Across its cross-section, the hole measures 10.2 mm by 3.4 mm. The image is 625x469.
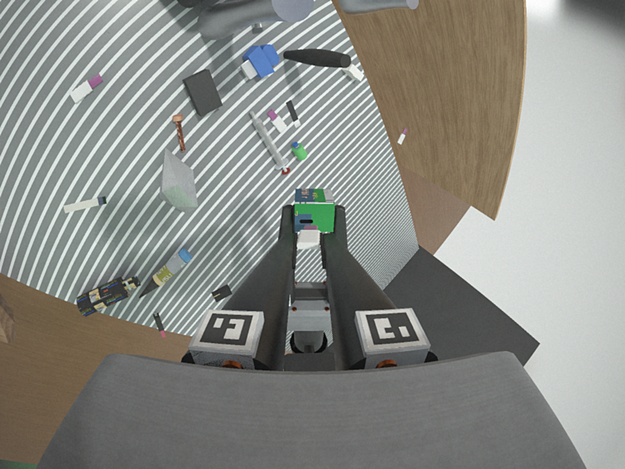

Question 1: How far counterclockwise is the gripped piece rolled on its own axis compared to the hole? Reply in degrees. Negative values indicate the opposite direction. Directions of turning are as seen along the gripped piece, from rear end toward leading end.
1
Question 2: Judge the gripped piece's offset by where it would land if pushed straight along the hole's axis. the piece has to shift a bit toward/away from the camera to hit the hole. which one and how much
away, 2.5 mm
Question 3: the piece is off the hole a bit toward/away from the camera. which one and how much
toward, 2.5 mm
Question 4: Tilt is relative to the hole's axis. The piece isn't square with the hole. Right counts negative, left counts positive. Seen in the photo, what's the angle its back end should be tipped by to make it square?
-4°
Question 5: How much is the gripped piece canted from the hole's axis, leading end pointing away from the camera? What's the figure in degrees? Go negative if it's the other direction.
8
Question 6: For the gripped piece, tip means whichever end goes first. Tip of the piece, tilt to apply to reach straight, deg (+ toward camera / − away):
8°
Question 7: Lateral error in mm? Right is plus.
3.2 mm
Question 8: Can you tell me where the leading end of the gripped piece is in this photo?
[311, 226]
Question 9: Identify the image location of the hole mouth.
[306, 221]
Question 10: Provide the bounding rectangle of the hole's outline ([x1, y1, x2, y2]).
[299, 219, 313, 223]
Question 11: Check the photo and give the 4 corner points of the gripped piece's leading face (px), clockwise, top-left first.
[304, 224], [317, 225], [317, 228], [304, 227]
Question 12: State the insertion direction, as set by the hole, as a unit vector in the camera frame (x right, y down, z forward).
[-0.03, -0.48, 0.88]
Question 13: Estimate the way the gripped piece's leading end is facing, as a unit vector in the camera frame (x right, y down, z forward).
[0.06, -0.35, 0.93]
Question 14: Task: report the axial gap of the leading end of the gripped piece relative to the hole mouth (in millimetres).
13.6
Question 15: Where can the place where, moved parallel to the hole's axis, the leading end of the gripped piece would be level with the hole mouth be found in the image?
[310, 218]
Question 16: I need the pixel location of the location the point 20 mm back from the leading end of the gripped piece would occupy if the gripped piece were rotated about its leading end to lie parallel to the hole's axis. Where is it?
[312, 241]
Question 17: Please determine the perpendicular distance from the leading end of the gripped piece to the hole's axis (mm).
4.0
